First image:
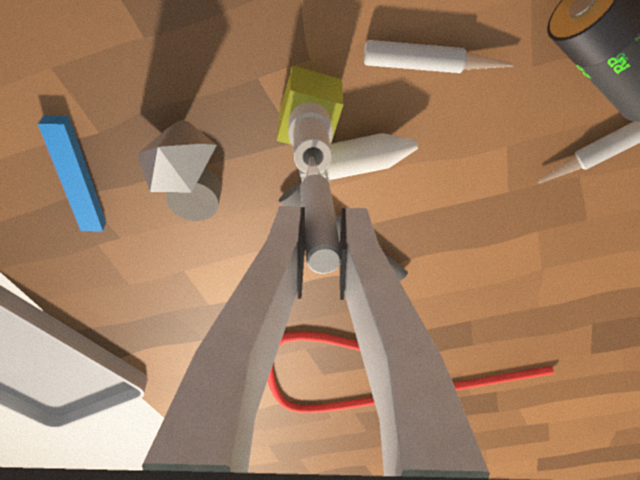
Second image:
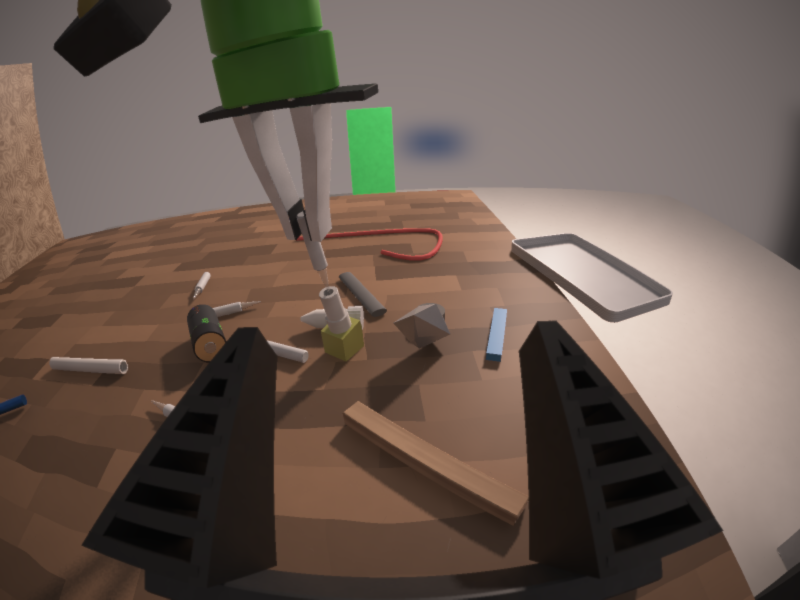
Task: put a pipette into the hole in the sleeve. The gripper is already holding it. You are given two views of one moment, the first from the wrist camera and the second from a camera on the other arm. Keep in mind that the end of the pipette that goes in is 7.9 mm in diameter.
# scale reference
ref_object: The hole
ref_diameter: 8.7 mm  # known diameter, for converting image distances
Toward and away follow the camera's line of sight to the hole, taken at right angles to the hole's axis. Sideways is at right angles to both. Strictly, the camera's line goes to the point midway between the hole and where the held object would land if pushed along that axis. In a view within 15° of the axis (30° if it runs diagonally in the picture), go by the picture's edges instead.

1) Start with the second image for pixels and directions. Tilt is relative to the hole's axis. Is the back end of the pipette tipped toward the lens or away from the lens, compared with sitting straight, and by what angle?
Away from the lens, 2°
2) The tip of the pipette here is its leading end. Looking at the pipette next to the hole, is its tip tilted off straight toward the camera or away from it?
Its tip is tilted off toward the camera.
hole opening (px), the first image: [313, 156]
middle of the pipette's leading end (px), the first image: [311, 158]
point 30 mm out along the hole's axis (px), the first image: [316, 191]
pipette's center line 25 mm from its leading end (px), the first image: [315, 188]
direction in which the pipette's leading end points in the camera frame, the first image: [-0.08, -0.57, 0.82]
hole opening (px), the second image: [328, 292]
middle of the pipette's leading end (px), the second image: [329, 291]
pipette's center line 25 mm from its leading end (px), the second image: [320, 265]
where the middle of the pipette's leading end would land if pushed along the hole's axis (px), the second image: [329, 291]
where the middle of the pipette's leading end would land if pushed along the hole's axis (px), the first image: [311, 157]
